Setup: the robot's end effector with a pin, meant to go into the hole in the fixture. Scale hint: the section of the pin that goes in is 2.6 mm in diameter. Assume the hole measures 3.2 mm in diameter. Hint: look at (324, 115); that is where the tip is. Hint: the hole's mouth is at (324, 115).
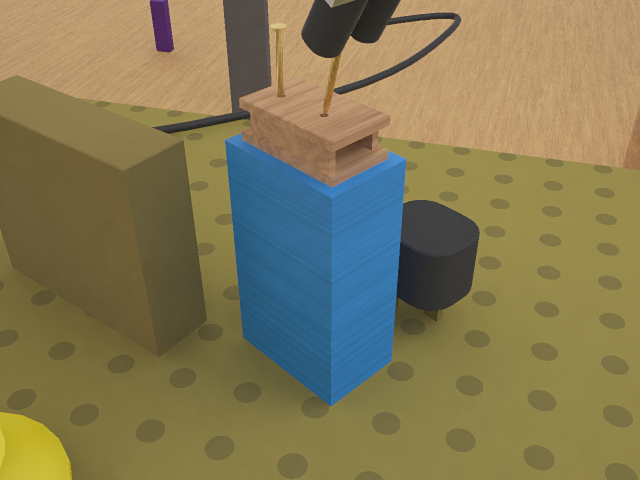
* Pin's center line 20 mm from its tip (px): (334, 66)
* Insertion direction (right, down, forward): [0.01, 0.81, 0.58]
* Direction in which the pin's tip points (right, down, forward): [-0.16, 0.66, 0.74]
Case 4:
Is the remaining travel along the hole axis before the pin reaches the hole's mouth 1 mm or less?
Yes
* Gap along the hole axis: 1 mm
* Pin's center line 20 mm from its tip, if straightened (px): (324, 59)
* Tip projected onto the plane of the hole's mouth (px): (324, 117)
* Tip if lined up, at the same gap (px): (324, 113)
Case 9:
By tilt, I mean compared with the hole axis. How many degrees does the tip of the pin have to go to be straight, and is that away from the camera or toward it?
13°, toward the camera
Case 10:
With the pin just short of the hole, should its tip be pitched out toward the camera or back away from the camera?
Out toward the camera
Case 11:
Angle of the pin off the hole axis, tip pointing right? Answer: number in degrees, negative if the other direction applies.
-10
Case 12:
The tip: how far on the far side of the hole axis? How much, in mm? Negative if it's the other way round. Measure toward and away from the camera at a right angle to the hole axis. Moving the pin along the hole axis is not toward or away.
-1
